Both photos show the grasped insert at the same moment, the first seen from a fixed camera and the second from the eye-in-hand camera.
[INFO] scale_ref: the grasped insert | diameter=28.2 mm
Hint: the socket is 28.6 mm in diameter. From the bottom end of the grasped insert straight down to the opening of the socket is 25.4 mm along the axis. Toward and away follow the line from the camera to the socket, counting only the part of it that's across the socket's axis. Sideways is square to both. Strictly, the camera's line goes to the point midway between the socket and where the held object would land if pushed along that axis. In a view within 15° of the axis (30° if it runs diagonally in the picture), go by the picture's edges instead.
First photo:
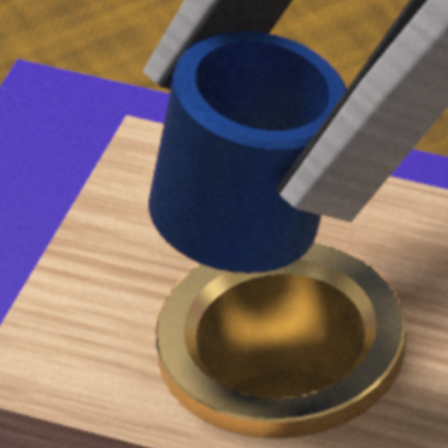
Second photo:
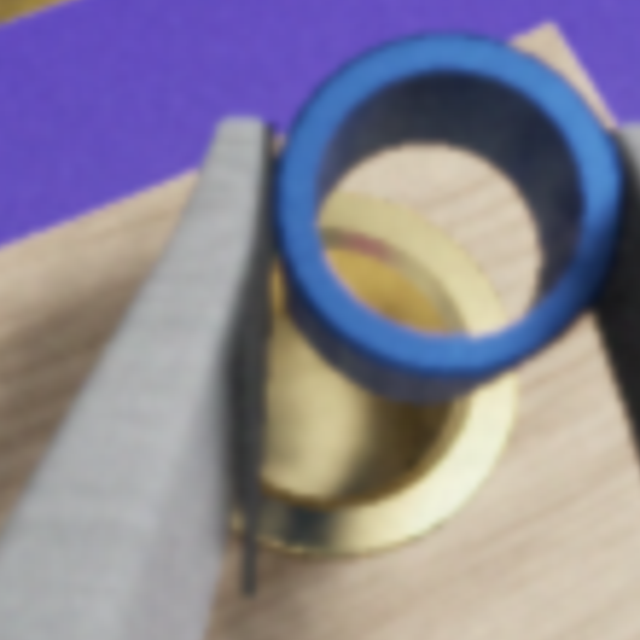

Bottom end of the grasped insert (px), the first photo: (233, 213)
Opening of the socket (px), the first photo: (279, 327)
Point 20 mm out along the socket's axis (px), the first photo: (274, 243)
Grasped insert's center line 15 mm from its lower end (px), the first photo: (248, 144)
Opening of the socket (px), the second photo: (330, 365)
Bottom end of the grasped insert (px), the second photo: (425, 256)
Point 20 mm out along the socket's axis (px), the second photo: (358, 307)
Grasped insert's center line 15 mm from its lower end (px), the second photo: (438, 228)
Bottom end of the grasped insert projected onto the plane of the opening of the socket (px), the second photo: (381, 336)
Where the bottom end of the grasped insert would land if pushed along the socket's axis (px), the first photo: (241, 320)
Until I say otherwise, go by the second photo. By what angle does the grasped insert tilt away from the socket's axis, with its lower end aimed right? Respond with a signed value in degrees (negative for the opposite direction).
+1
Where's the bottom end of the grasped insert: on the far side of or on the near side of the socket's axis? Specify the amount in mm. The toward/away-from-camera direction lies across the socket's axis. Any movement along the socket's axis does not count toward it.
5.7 mm to the far side
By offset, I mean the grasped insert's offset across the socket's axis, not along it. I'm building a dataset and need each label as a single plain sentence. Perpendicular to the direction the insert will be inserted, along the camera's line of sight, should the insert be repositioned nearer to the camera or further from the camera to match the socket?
It should be repositioned nearer to the camera.
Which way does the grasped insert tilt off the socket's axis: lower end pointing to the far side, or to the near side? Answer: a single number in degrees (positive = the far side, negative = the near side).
+13
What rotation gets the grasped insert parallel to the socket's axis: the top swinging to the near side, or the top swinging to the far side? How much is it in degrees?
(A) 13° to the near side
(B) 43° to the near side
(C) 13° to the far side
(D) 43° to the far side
C
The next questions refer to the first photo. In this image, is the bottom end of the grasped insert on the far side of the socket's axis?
Yes
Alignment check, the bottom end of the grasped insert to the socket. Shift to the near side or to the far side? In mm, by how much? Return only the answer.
2.2 mm to the near side
